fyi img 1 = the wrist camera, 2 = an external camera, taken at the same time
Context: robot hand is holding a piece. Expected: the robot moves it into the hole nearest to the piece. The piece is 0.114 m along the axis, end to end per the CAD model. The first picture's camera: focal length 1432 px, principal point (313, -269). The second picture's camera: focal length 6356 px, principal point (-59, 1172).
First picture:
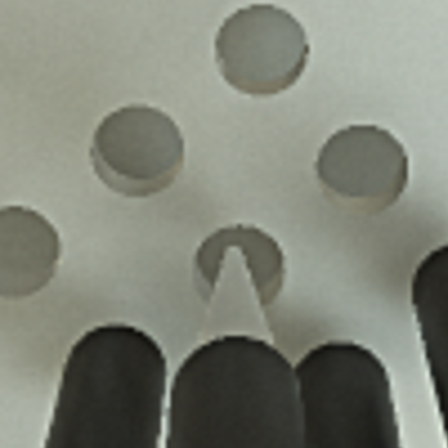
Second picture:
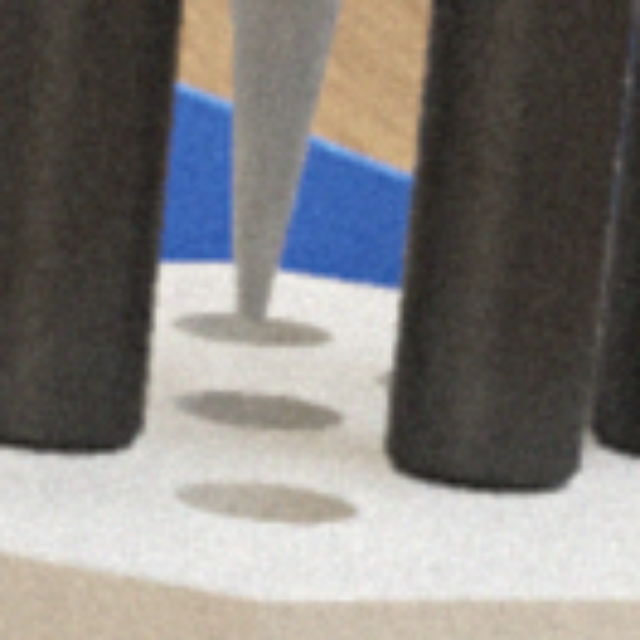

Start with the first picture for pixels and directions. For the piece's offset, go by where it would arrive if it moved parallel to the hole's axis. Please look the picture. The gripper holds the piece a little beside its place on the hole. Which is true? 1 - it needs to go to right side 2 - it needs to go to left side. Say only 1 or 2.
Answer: 1
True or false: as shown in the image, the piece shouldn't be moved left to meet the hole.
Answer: True
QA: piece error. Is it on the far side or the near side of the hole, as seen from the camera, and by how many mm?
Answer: Near side, 4.8 mm
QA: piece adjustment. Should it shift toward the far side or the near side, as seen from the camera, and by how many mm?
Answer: Far side, 4.8 mm
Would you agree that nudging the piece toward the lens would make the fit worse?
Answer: Yes
